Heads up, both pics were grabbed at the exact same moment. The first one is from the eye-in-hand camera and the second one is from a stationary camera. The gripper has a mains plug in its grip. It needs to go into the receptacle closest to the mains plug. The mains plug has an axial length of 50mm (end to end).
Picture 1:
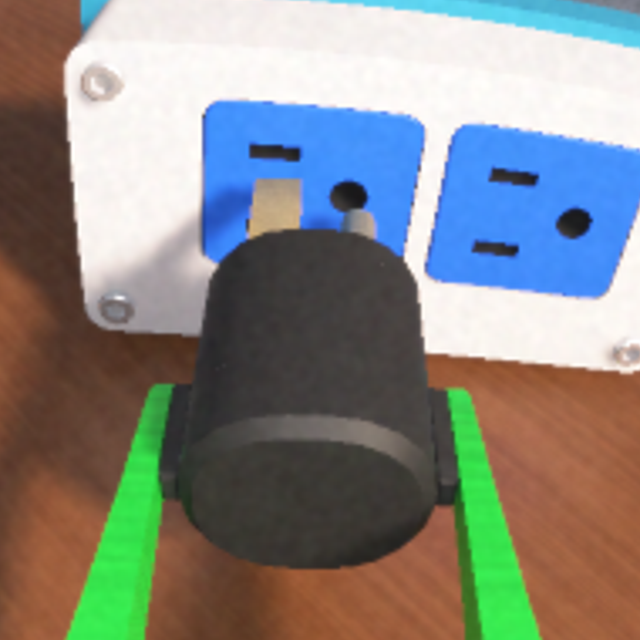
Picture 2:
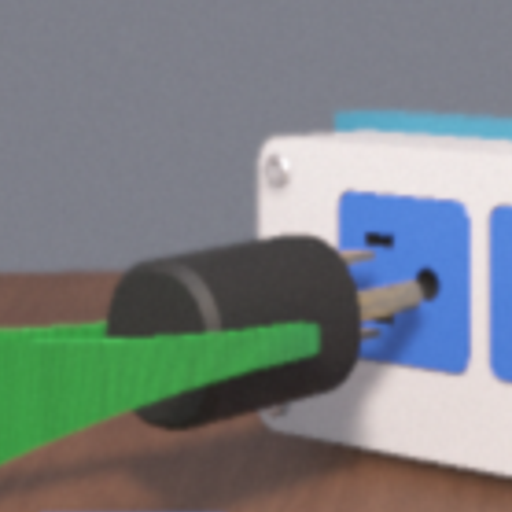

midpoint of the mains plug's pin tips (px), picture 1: [316, 219]
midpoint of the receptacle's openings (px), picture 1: [308, 193]
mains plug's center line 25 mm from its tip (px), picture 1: [312, 339]
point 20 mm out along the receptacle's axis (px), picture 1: [305, 274]
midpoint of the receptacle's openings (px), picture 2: [401, 281]
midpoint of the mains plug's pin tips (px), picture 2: [388, 293]
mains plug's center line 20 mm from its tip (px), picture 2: [301, 313]
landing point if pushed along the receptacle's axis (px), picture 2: [407, 290]
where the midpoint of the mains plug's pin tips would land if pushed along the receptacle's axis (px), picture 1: [316, 202]

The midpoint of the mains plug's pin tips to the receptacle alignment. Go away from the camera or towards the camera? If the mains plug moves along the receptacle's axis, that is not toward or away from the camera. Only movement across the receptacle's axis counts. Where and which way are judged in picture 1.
towards

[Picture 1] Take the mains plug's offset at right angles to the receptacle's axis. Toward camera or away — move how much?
1.5 mm toward the camera.

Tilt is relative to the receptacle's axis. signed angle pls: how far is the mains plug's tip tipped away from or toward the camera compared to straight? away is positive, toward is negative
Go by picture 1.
-2.7°

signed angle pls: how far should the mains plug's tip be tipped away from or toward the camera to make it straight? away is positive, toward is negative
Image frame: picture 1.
+2.7°

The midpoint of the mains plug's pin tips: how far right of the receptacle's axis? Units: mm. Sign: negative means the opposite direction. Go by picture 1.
1.2

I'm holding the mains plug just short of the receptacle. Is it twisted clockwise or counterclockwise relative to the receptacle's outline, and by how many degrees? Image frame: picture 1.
Counterclockwise, 4.2 degrees.

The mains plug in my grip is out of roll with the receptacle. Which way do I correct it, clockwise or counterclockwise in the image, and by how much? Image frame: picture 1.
Clockwise, by 4.2°.

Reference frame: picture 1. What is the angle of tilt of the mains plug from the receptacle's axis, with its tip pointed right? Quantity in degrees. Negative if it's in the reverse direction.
0.6
